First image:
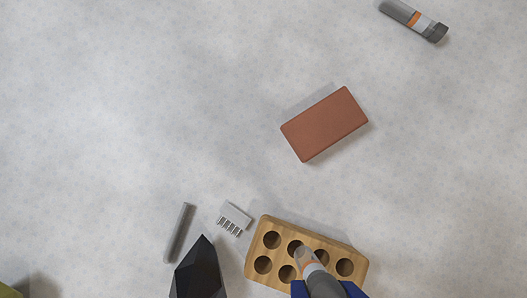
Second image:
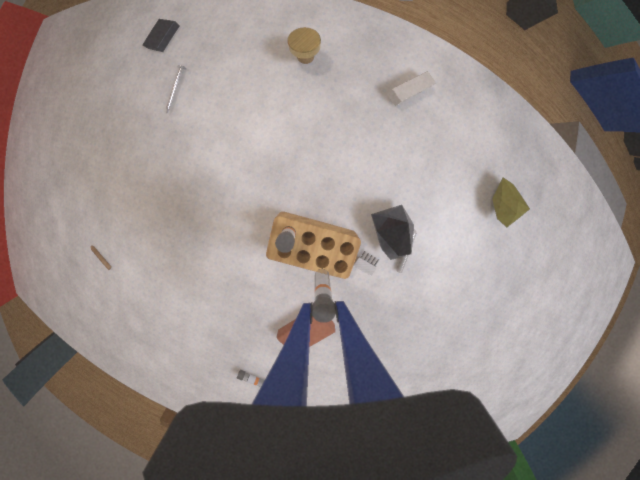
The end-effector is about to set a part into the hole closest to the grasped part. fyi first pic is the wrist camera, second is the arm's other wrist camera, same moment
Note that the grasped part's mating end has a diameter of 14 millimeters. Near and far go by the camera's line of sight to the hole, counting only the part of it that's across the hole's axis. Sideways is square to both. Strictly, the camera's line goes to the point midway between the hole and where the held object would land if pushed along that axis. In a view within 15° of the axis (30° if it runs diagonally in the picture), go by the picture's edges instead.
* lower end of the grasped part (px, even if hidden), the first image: (303, 255)
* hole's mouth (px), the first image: (296, 249)
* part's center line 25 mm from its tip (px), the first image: (310, 267)
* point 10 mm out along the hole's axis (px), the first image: (298, 253)
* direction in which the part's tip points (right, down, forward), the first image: [-0.02, 0.10, 1.00]
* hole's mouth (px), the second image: (322, 261)
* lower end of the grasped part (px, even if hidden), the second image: (322, 274)
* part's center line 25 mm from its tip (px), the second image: (322, 287)
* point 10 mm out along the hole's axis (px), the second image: (322, 265)
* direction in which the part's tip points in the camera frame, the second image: [0.03, -0.30, 0.95]
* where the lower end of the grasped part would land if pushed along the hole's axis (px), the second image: (321, 264)
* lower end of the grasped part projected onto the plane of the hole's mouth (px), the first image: (297, 244)

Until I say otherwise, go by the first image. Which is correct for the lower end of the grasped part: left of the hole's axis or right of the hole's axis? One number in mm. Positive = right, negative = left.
+2.6

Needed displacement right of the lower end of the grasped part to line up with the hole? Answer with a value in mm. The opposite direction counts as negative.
-2.6

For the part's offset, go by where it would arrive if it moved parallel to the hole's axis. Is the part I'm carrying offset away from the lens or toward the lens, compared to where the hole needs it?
It's offset toward the lens.

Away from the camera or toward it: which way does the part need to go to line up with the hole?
away

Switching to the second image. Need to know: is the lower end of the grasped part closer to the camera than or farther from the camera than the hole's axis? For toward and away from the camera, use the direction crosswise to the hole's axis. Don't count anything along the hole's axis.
farther

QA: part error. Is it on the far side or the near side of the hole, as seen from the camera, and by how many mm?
Far side, 3.5 mm
